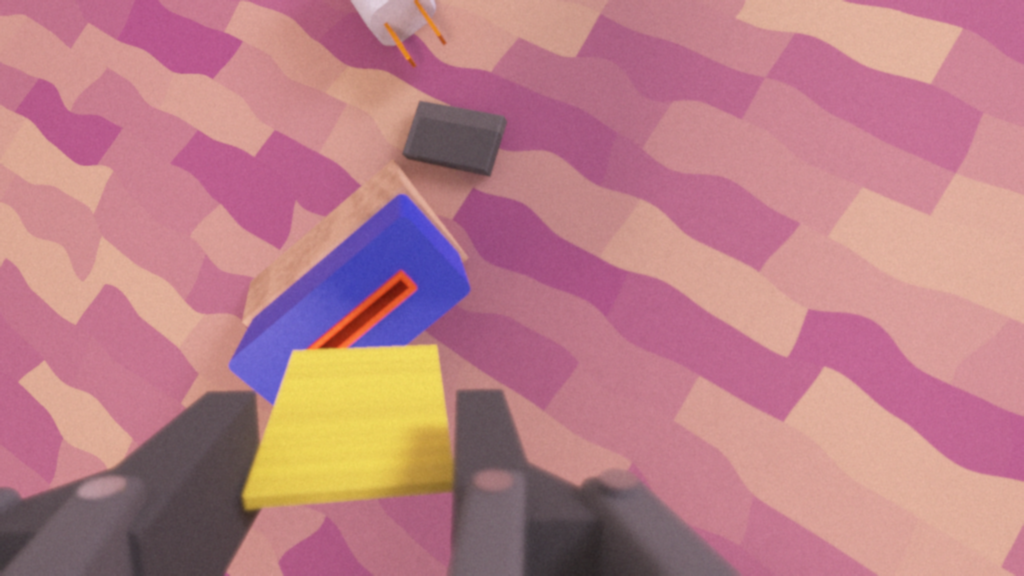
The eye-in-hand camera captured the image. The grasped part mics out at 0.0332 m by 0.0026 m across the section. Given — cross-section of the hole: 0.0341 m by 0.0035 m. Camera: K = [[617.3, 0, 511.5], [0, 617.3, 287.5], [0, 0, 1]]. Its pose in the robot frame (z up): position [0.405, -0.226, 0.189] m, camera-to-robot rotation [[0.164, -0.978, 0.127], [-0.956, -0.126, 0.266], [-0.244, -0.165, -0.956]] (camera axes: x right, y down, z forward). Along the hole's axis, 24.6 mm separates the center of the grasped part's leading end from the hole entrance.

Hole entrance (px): [358, 323]
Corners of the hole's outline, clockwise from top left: [307, 357], [400, 279], [409, 288], [316, 365]
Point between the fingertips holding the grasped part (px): [359, 448]
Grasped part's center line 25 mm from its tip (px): [361, 408]
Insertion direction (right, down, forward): [-0.18, -0.35, 0.92]
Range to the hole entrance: 17.6 cm
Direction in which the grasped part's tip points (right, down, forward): [-0.17, -0.35, 0.92]
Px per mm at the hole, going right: 3.7
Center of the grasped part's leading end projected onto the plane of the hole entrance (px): [369, 312]
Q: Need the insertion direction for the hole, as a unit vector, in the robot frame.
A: [0.43, 0.46, -0.78]
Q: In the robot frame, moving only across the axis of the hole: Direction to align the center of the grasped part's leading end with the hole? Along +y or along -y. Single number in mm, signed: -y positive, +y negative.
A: -2.9
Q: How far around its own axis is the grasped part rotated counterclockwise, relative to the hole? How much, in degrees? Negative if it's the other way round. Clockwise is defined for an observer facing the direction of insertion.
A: -41
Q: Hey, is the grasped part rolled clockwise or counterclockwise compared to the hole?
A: Clockwise
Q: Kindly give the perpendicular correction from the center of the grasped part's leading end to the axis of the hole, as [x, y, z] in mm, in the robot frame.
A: [-3.3, 2.9, -0.1]
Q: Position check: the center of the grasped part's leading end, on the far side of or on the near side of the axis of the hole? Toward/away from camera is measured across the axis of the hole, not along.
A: Near side
